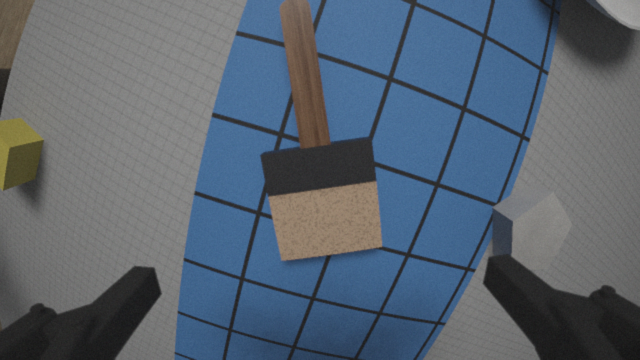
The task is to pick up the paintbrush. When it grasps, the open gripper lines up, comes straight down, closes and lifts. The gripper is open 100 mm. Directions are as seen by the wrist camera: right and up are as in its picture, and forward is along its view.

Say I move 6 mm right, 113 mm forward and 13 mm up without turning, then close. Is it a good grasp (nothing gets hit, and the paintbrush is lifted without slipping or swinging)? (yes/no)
yes
